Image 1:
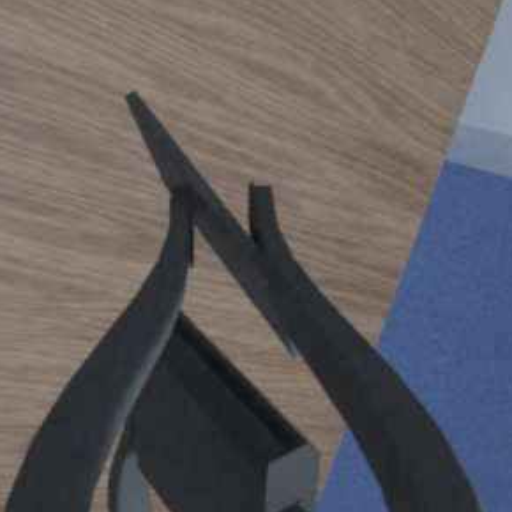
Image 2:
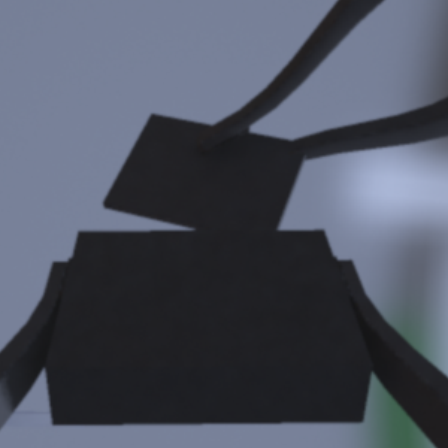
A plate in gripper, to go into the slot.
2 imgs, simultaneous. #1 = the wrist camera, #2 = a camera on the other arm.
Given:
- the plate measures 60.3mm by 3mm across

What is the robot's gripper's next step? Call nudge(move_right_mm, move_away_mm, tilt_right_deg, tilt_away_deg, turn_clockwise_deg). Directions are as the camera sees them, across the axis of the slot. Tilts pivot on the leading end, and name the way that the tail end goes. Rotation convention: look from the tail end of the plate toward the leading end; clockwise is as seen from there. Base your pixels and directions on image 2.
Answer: nudge(5.5, -5.2, -22, 26, -2)
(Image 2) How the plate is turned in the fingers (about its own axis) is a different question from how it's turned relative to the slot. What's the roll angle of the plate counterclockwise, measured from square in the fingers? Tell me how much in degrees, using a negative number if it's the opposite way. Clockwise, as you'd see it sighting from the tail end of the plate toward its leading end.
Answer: 32
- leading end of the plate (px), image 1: (230, 263)
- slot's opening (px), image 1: (223, 373)
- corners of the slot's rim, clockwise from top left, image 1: (161, 315), (171, 310), (299, 443), (287, 449)
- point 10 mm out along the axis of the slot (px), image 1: (223, 344)
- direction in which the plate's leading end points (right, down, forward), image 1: [0.16, 0.46, 0.87]
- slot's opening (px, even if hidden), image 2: (203, 257)
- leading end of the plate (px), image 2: (184, 224)
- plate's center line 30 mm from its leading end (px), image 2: (214, 160)
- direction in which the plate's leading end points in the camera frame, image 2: [-0.35, 0.79, -0.50]
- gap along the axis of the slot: 30.7 mm
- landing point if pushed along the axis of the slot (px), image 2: (185, 273)
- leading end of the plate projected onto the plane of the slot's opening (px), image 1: (229, 354)
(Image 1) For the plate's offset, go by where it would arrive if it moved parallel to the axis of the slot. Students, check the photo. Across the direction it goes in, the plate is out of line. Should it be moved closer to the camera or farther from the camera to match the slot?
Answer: Closer
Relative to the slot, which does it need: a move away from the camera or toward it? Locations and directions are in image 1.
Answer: toward
